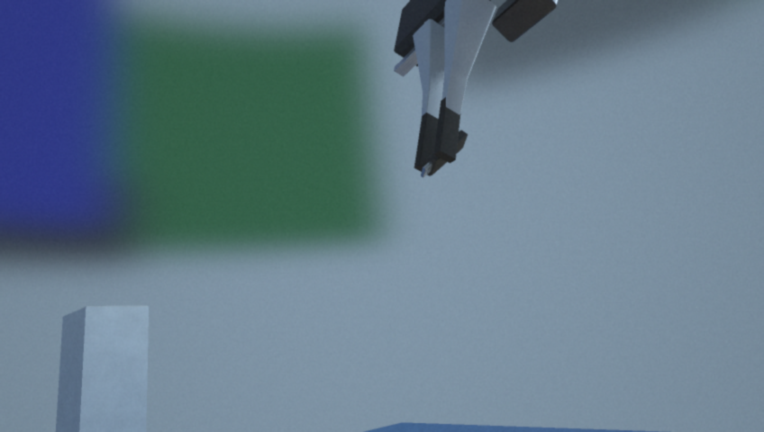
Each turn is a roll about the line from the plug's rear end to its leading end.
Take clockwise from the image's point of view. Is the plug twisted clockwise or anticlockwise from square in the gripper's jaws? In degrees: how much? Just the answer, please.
28° anticlockwise
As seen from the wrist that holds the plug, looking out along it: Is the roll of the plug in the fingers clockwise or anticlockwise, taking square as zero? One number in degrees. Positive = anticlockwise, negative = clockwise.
-28
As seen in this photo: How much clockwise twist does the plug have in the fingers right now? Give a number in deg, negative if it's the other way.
-28
